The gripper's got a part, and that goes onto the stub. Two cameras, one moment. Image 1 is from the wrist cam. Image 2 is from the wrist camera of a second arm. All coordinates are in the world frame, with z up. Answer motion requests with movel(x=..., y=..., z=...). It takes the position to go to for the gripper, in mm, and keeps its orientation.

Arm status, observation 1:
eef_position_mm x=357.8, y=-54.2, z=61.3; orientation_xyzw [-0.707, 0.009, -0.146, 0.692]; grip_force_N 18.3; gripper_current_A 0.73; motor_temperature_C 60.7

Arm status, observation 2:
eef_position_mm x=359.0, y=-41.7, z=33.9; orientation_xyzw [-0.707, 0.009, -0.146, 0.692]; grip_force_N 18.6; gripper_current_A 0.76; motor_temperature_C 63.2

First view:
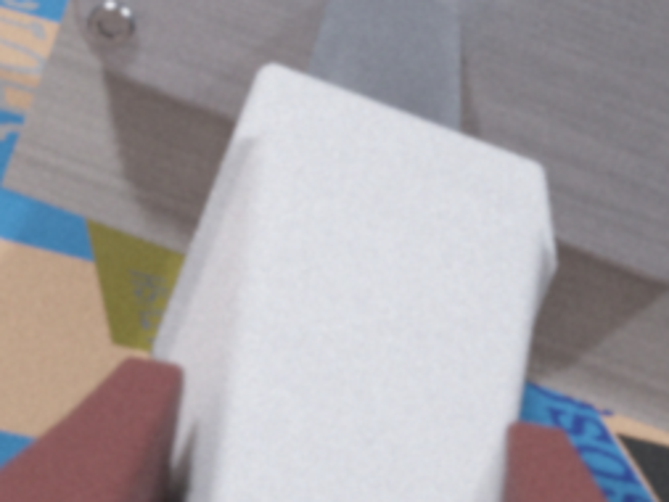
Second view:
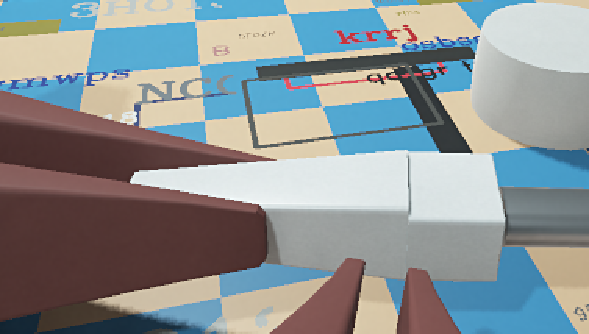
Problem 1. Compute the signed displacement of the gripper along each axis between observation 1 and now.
x=1.2, y=12.5, z=-27.4

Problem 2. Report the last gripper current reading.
0.76 A
